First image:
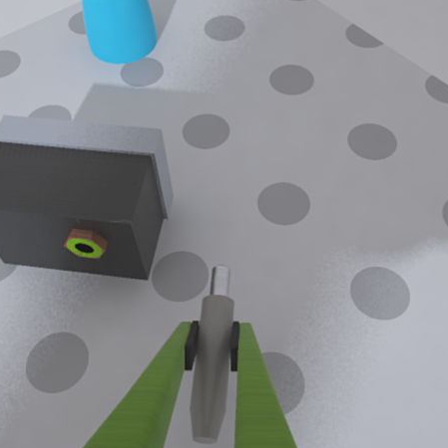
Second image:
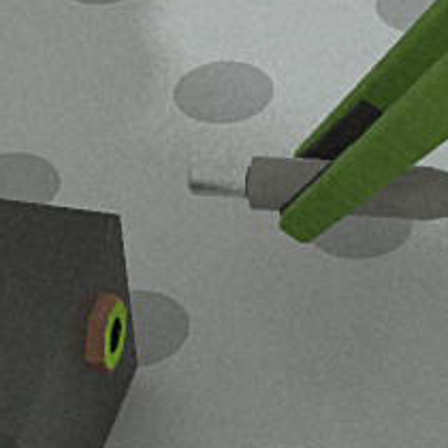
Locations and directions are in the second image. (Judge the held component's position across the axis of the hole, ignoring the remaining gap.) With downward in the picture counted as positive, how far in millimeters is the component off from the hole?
-26.9 mm
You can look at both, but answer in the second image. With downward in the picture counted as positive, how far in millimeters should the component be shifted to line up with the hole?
+26.9 mm
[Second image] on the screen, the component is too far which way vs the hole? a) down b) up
b
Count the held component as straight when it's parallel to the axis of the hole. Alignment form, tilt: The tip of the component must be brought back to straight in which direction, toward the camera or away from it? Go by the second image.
The tip must be brought back 2° away from the camera.
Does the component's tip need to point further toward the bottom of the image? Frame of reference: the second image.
No
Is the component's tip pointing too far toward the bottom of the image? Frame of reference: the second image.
Yes
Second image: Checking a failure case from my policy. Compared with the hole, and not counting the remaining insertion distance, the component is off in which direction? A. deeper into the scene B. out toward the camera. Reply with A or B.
A
